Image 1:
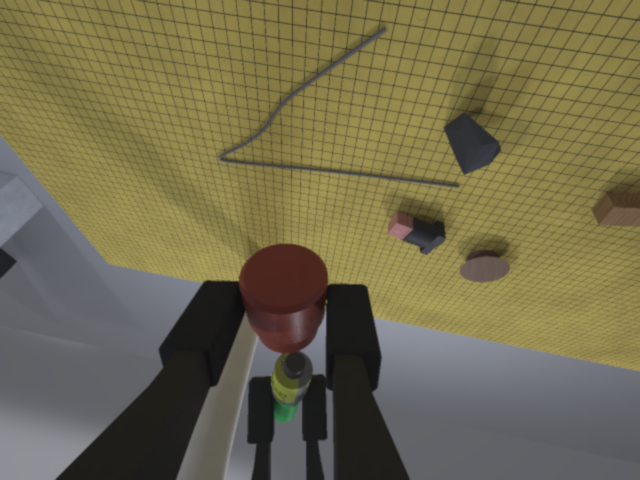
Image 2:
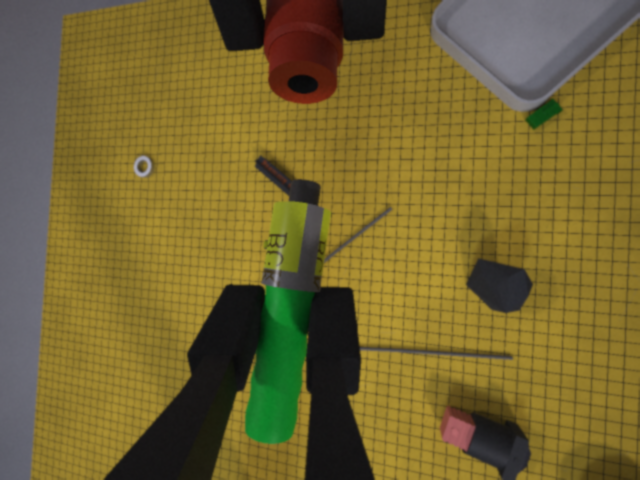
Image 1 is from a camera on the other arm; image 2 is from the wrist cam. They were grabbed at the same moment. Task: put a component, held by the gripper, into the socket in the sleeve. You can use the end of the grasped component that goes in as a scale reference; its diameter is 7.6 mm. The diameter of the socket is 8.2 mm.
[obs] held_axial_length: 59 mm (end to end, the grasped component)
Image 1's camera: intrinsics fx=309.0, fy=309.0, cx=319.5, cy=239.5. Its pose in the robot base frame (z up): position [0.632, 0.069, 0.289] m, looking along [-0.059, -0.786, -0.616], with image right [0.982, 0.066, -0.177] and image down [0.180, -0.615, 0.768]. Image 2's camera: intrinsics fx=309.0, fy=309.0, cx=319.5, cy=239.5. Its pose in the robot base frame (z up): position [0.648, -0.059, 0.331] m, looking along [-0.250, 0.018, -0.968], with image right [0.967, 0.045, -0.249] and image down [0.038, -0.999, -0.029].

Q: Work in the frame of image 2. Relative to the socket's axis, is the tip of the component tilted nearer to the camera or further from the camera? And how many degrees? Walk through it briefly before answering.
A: Tip at (306, 183)
50 mm back along its center line: (275, 389)
If it were straight, that would be at (300, 393)
The difference has a component of 1.8 px further from the camera
At about 1.57 px/mm, that's 1.8 / 1.57 = 1.1 mm
Its tail end leans asin(1.1 / 50) = 1° that way, so its tip points nearer to the camera
Answer: nearer, 1°

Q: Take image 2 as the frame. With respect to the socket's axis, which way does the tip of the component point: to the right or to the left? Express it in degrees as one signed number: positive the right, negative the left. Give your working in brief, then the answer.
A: Tip at (306, 183)
50 mm back along its center line: (275, 389)
If it were straight, that would be at (300, 393)
The difference has a component of 25.1 px to the left
At about 4.31 px/mm, that's 25.1 / 4.31 = 5.8 mm
Its tail end leans asin(5.8 / 50) = 7° that way, so its tip points to the right
Answer: 7
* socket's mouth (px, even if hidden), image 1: (287, 323)
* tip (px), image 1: (295, 361)
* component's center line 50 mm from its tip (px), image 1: (285, 404)
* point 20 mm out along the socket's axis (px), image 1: (290, 352)
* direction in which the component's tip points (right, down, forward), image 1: [0.15, -0.68, -0.72]
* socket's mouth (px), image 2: (302, 84)
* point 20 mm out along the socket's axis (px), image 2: (300, 157)
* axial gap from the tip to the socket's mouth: 27.0 mm
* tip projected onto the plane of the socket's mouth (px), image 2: (309, 84)
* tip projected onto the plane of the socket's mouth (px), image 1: (293, 323)
